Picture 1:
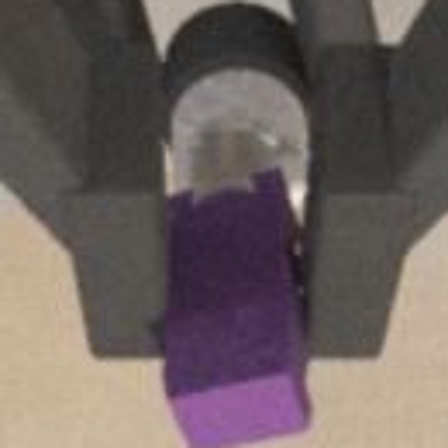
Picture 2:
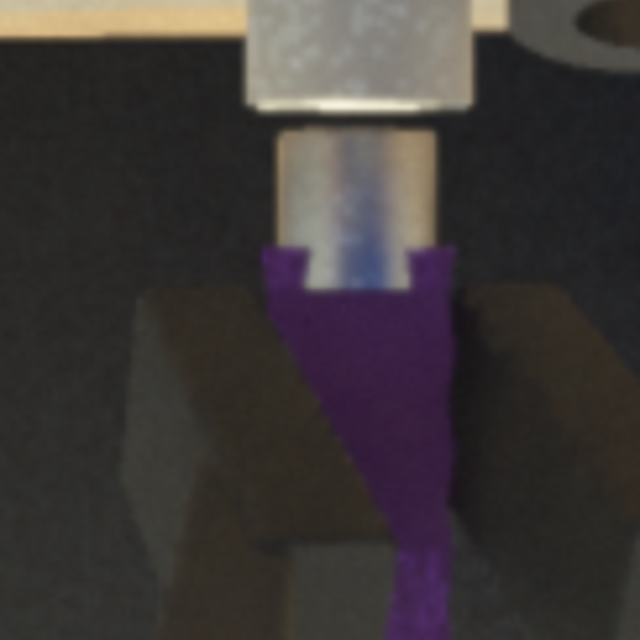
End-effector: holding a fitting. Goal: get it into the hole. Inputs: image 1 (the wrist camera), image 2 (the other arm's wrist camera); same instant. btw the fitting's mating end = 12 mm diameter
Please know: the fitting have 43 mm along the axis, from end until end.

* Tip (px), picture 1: (233, 168)
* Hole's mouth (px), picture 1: (240, 174)
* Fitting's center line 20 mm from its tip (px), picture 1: (235, 274)
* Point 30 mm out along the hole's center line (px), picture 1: (244, 336)
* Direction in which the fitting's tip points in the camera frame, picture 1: [-0.03, -0.78, 0.62]
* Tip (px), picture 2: (357, 131)
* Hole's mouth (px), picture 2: (359, 104)
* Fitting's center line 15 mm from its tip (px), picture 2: (357, 328)
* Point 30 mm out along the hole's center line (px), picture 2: (358, 490)
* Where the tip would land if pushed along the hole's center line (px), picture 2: (357, 103)
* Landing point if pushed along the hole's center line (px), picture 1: (233, 158)
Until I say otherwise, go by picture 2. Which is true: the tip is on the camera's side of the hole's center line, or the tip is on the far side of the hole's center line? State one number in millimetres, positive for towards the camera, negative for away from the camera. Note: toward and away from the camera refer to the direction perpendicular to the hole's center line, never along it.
2.6
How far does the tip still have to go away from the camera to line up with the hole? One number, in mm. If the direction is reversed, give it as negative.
2.6
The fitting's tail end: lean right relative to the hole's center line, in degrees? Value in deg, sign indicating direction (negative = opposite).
0
